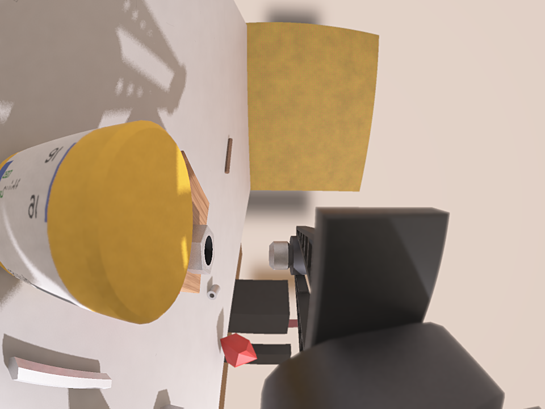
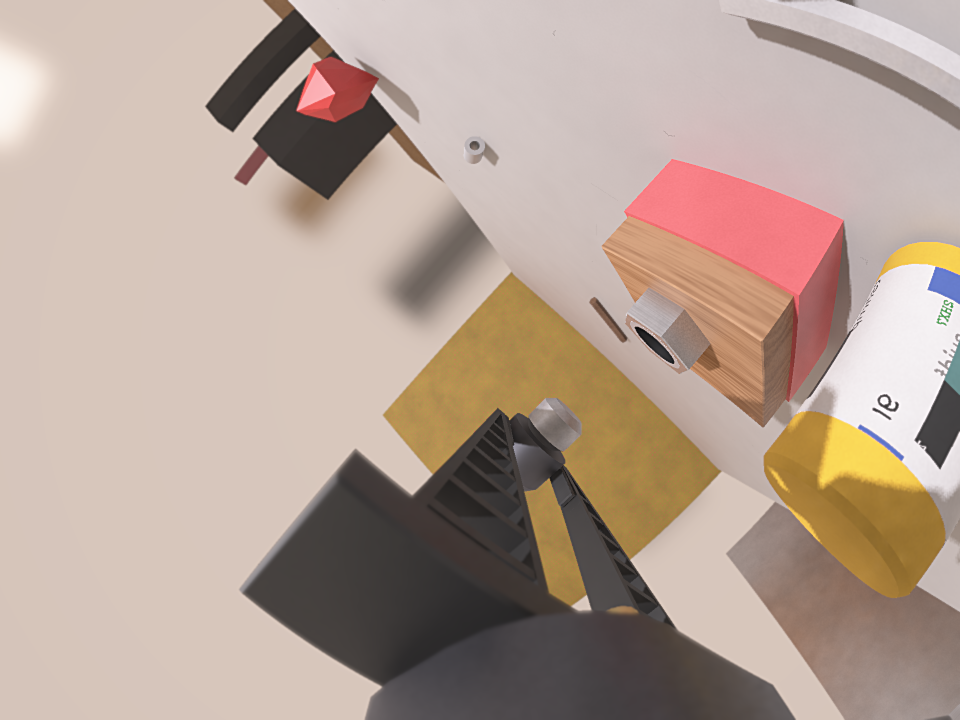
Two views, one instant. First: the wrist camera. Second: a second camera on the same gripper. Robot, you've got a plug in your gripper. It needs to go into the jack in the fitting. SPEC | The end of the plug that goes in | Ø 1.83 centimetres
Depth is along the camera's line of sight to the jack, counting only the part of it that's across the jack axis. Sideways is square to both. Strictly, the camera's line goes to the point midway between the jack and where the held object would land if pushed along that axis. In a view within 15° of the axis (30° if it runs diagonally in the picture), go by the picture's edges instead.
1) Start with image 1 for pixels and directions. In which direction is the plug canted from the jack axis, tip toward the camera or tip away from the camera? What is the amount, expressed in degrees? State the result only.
2° toward
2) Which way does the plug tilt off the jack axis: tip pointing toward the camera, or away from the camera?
Toward
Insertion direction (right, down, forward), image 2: [0.67, -0.73, -0.13]
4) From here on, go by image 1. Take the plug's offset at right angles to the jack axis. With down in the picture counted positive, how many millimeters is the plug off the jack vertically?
2.1 mm
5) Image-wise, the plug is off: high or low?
Low
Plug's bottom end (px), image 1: (269, 255)
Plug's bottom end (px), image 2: (569, 410)
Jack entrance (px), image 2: (654, 345)
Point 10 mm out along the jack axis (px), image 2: (635, 366)
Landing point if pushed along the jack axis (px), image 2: (639, 334)
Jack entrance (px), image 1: (208, 250)
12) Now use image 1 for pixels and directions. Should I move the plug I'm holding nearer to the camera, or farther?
I should move it nearer.
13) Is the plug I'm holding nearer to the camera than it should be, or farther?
It's farther than it should be.
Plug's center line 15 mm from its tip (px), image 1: (292, 255)
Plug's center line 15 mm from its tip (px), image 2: (539, 439)
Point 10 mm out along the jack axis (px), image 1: (224, 251)
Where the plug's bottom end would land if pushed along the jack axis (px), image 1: (211, 253)
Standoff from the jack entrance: 37.1 mm
